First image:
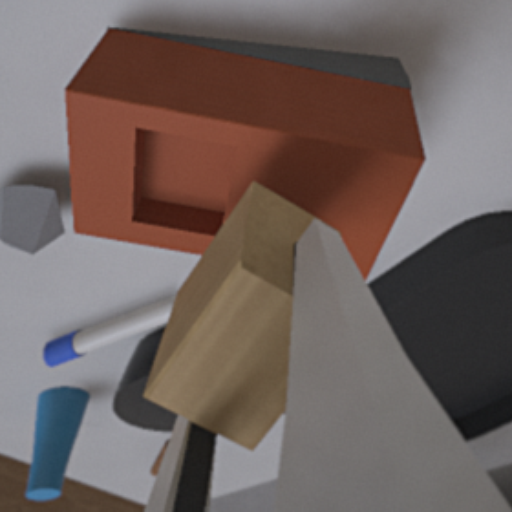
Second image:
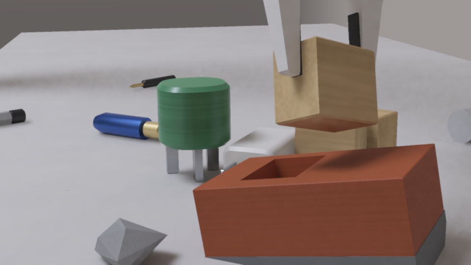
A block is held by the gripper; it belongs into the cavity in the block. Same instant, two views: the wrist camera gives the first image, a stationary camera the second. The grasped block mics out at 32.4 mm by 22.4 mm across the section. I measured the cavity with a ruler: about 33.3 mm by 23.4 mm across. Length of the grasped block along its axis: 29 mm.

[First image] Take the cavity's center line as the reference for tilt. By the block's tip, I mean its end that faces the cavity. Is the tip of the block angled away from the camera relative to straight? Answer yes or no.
yes
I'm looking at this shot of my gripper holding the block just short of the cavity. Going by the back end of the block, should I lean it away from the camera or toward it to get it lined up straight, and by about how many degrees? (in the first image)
Away from the camera, 20°
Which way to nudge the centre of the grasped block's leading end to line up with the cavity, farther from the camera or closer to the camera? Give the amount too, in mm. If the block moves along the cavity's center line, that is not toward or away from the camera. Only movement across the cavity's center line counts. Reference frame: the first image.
0.9 mm closer
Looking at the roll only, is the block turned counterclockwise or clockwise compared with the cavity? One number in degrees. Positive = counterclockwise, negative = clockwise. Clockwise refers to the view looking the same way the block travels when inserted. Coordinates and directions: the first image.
-21
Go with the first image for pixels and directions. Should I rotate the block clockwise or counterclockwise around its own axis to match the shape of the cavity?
Counterclockwise
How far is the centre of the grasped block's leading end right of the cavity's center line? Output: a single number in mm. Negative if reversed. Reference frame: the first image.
+21.1
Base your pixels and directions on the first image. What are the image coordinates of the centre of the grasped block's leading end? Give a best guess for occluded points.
(258, 259)
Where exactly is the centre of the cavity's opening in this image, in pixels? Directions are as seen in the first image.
(181, 186)
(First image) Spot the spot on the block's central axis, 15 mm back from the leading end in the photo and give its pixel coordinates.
(253, 306)
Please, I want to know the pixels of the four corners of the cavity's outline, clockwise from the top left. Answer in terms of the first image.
(135, 127), (237, 146), (220, 237), (131, 221)
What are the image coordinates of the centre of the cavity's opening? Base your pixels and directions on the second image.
(284, 167)
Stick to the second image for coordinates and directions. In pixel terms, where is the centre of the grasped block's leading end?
(327, 124)
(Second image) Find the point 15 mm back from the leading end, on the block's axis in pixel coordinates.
(325, 86)
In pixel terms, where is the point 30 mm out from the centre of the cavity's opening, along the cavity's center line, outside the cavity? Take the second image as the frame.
(271, 92)
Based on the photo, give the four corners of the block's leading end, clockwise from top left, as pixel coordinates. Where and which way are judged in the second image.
(278, 125), (319, 116), (375, 124), (334, 132)
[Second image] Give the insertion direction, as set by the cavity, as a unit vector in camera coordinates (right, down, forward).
[0.18, 0.97, 0.15]
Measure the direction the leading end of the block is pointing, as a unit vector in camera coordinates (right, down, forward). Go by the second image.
[0.02, 0.99, -0.17]
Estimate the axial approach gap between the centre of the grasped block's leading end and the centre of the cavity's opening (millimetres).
15.5
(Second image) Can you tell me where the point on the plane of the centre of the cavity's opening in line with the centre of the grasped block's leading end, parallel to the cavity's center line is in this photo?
(333, 164)
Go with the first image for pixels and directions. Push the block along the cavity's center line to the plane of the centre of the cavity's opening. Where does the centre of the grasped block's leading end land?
(265, 205)
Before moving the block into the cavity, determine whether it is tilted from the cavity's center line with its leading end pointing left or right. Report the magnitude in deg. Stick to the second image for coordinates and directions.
7° left
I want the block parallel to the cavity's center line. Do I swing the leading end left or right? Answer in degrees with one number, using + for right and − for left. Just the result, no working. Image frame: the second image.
+7
